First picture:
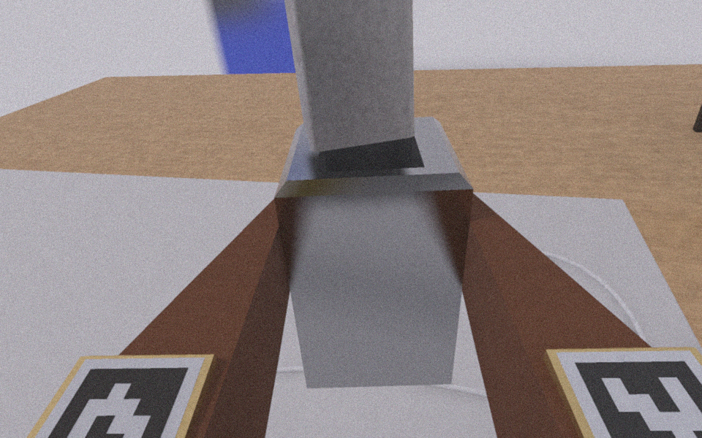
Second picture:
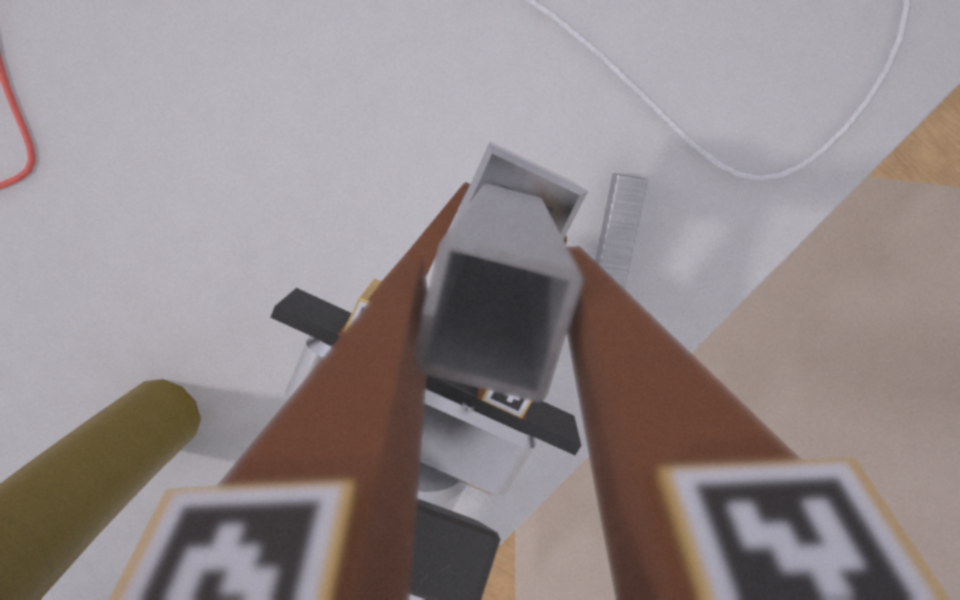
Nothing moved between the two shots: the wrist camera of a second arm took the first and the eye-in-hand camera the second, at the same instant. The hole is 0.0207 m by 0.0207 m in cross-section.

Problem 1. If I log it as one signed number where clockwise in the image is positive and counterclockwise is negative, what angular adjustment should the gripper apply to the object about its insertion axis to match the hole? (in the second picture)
11°
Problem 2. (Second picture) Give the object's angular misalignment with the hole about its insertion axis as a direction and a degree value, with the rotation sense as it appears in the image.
anticlockwise 11 deg
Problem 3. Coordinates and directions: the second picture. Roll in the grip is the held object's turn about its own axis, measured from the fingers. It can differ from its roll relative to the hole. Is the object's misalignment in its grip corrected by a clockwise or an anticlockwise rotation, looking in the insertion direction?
Anticlockwise
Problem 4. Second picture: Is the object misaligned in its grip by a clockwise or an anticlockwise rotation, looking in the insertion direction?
Clockwise
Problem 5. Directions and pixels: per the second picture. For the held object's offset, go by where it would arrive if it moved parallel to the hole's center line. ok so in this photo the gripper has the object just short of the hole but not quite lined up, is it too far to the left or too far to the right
too far to the left
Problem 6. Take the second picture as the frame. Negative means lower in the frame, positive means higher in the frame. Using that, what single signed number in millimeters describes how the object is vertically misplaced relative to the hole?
+1.7 mm
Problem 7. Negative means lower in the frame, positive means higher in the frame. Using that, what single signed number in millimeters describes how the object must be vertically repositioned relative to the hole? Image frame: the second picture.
-1.7 mm
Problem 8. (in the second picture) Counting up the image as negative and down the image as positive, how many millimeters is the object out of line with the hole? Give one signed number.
-1.7 mm
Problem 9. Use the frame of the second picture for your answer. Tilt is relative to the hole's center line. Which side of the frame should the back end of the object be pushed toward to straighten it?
Right
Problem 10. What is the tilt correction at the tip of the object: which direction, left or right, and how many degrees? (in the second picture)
Left, 2°
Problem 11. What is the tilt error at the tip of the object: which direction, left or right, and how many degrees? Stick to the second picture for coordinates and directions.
Right, 2°
